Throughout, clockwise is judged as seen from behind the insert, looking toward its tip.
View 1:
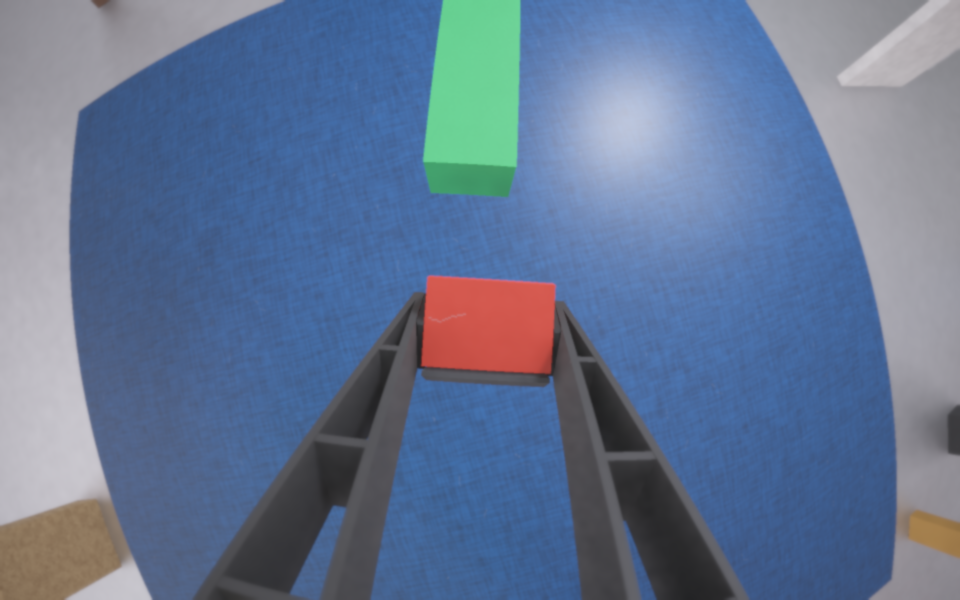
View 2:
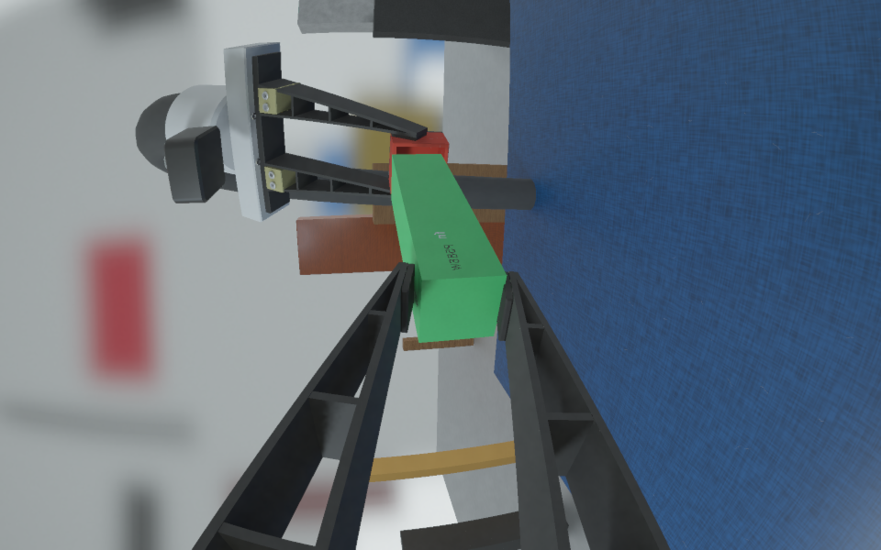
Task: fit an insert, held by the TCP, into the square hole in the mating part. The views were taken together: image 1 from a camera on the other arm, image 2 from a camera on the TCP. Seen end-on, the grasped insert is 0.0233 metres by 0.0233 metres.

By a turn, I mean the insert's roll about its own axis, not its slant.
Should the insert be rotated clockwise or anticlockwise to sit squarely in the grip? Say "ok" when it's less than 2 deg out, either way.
ok

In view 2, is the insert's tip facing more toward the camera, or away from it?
away
